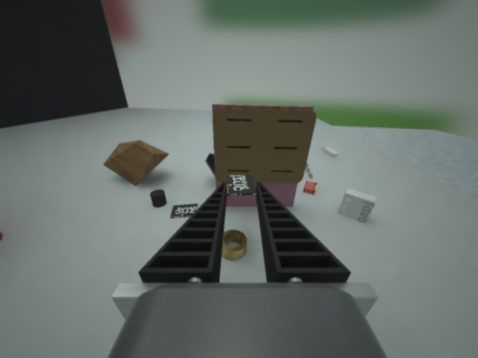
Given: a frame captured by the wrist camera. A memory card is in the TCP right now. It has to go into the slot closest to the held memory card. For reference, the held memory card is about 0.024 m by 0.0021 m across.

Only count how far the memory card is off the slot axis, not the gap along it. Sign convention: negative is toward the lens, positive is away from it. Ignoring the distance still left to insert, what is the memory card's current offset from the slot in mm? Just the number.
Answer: -6.1

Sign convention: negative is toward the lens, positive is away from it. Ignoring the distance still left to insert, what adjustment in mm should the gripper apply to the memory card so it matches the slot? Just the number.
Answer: 6.1

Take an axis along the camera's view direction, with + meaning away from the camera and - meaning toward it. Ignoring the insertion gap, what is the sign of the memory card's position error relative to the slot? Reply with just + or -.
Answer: -
